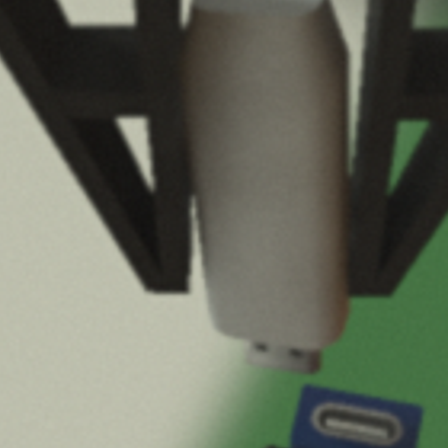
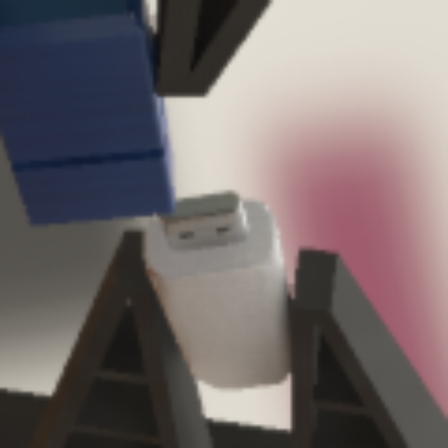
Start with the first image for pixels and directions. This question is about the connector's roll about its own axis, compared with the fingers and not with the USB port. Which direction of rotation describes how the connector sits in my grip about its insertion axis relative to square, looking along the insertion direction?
Clockwise
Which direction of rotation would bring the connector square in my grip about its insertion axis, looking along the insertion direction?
Counterclockwise
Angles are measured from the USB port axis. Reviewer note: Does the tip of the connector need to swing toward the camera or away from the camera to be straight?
The tip needs to swing 9° away from the camera.
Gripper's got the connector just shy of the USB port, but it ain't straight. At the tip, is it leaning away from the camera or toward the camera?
Toward
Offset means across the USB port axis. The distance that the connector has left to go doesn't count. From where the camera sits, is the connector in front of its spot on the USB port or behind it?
behind
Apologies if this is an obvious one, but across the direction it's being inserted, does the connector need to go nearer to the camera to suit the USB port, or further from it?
nearer
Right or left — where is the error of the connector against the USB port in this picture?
Left
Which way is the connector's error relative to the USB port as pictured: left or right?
Left
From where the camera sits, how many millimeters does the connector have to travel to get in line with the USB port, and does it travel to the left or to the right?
8 mm, to the right
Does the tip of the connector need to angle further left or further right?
Further left
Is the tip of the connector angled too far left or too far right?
Too far right
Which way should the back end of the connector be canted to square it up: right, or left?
It should be canted right.
